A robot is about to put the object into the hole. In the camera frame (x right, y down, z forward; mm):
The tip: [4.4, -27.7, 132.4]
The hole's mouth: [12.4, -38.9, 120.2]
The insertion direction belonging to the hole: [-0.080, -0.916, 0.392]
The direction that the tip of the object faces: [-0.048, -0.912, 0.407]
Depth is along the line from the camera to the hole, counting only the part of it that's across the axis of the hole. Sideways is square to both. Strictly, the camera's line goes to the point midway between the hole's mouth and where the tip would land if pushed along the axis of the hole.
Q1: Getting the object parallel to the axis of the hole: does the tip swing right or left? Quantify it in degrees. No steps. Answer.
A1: left, 2°

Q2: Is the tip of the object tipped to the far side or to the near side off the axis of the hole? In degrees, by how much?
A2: far side, 1°

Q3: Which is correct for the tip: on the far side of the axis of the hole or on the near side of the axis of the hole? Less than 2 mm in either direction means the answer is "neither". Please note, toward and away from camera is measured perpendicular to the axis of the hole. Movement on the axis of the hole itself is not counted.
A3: far side

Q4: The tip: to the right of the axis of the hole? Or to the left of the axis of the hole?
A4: left
